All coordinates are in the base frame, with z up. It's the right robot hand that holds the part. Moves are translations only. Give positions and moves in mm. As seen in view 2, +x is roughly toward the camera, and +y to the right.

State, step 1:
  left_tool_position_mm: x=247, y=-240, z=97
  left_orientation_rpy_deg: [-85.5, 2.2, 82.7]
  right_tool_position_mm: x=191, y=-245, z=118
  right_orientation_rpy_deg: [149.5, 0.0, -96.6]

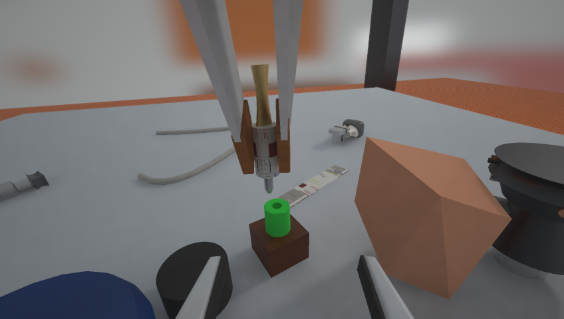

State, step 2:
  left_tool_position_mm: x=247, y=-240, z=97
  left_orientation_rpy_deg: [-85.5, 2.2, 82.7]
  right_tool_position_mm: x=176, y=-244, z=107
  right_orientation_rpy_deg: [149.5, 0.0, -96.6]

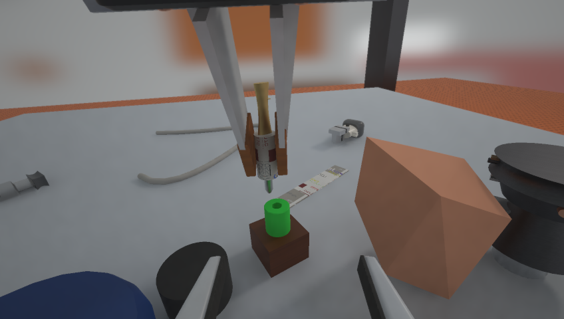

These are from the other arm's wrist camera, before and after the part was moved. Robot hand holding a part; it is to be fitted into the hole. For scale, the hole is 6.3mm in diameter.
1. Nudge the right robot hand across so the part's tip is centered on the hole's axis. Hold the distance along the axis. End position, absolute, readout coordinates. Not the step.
x=191, y=-241, z=107

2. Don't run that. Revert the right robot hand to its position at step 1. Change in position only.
x=15, y=-1, z=11

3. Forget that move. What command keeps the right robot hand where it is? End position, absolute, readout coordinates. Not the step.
x=176, y=-244, z=107
